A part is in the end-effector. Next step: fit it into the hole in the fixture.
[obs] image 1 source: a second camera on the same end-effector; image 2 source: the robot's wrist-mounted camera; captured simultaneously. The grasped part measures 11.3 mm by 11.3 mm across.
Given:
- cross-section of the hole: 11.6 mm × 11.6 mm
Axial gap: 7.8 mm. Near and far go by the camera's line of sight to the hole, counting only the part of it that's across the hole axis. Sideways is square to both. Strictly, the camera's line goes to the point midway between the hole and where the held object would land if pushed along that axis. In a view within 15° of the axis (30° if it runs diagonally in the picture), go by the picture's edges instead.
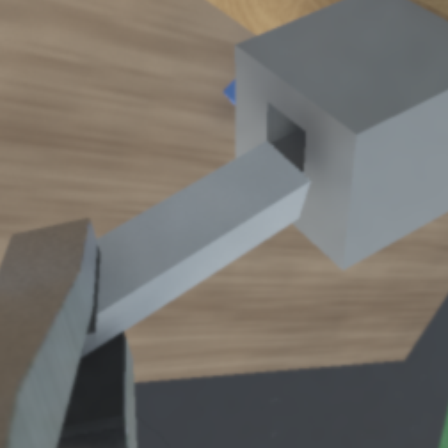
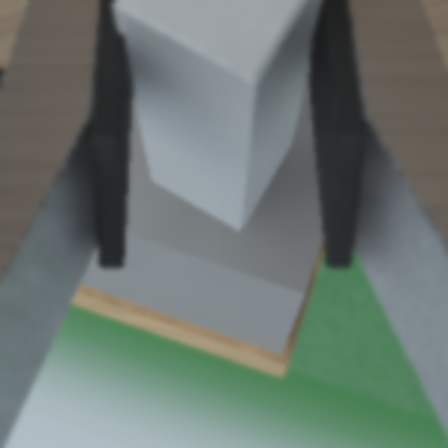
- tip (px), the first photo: (284, 178)
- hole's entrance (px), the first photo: (285, 138)
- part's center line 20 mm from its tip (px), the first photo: (202, 229)
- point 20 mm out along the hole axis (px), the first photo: (201, 178)
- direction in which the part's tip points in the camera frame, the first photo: [0.82, -0.38, 0.42]
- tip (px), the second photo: (221, 163)
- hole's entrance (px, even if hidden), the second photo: (240, 111)
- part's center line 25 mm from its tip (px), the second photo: (222, 109)
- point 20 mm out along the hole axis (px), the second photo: (248, 49)
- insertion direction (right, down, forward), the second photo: [-0.01, 0.37, 0.93]
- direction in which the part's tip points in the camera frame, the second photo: [0.02, 0.28, 0.96]
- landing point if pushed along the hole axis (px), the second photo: (219, 183)
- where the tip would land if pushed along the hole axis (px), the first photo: (316, 162)
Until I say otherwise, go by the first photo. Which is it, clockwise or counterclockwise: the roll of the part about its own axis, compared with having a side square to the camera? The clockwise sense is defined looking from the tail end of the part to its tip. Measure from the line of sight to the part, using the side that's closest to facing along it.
counterclockwise
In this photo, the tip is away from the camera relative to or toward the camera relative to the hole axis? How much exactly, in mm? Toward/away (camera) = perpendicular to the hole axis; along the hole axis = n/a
6.3 mm toward
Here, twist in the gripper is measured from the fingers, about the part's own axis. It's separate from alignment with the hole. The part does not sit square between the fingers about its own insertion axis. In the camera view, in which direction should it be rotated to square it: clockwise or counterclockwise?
Counterclockwise
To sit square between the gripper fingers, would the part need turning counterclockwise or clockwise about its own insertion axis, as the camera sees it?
Counterclockwise
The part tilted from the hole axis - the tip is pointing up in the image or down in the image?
up
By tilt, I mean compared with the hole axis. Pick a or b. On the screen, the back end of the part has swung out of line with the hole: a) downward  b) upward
a
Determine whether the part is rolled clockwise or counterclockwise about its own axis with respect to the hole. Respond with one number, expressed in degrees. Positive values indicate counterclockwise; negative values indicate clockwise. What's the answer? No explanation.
-11
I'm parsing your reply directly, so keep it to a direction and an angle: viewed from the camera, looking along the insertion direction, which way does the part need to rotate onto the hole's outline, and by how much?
counterclockwise 11°
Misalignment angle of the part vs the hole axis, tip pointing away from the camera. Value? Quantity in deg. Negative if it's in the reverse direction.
4
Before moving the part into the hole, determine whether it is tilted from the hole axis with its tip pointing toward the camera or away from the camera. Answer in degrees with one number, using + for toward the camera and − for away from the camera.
-4
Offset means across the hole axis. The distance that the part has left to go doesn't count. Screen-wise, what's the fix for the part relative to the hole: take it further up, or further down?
Take it further up on the screen.
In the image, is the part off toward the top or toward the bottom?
Bottom
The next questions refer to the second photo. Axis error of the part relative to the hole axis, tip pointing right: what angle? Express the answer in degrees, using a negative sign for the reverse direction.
1
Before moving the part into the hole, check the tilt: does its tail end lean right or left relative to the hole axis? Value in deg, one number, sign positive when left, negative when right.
1
